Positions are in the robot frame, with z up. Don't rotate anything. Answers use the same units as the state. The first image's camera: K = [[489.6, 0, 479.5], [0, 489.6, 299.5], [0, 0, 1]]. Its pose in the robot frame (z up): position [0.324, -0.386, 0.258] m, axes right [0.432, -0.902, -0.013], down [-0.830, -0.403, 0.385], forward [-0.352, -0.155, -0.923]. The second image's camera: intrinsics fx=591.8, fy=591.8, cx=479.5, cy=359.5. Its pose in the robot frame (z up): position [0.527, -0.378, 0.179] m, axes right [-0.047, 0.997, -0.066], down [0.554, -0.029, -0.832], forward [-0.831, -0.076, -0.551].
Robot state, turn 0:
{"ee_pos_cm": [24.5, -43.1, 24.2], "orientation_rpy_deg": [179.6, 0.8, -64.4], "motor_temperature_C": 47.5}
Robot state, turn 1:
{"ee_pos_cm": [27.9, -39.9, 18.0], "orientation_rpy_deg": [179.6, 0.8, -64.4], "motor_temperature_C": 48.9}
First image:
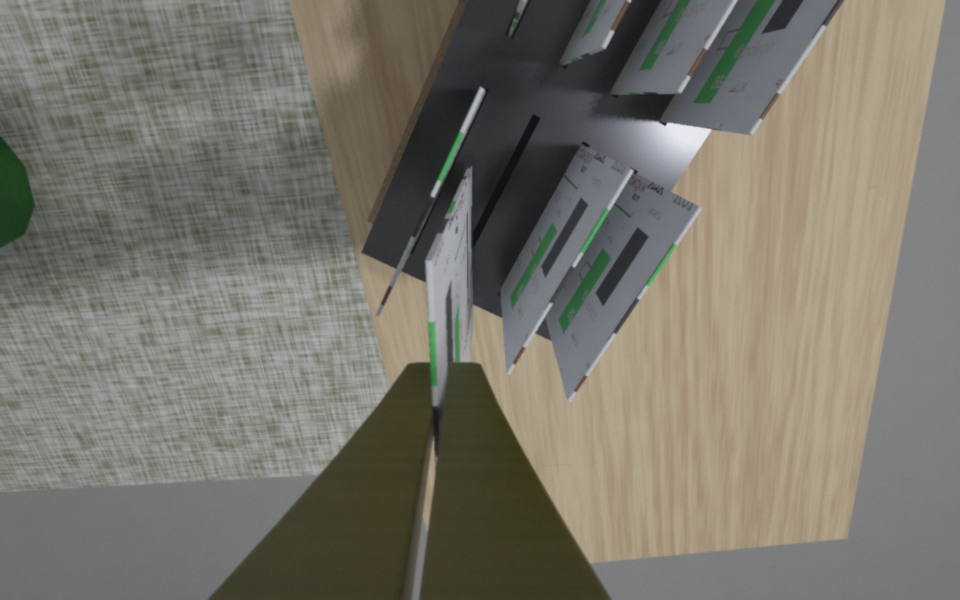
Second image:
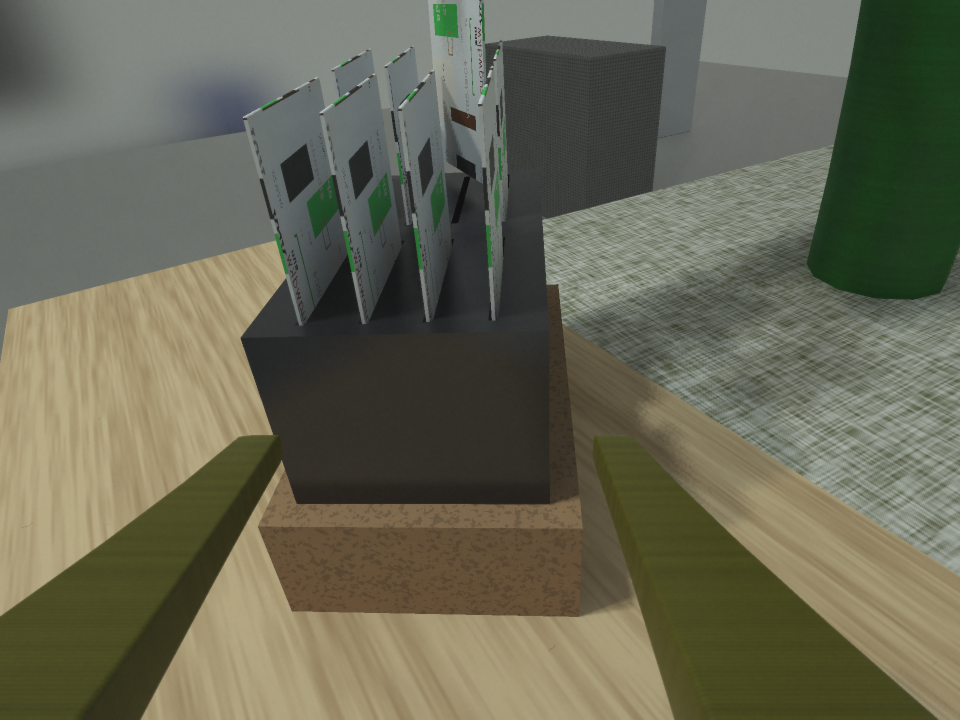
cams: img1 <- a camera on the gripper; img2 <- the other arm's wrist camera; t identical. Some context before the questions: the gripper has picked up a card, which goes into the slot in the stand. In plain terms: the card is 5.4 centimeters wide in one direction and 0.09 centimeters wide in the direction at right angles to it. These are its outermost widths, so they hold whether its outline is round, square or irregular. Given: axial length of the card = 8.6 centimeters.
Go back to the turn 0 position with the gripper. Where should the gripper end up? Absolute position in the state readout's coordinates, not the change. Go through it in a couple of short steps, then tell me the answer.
Now at [27.9, -39.9, 18.0]
Move by [-3.4, -3.2, 6.2]
x: 27.9 - 3.4 = 24.5
y: -39.9 - 3.2 = -43.1
z: 18.0 + 6.2 = 24.2
=> [24.5, -43.1, 24.2]

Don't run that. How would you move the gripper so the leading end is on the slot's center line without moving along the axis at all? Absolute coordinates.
[29.6, -39.9, 18.0]
